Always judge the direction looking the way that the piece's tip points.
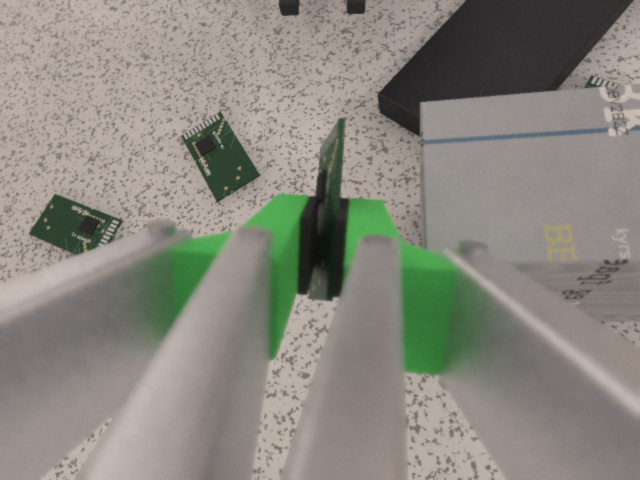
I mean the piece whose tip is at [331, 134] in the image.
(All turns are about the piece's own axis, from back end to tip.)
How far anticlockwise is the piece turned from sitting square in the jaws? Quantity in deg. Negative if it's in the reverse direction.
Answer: -15
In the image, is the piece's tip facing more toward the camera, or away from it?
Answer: away
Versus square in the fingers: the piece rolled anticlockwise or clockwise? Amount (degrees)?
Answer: 15° clockwise
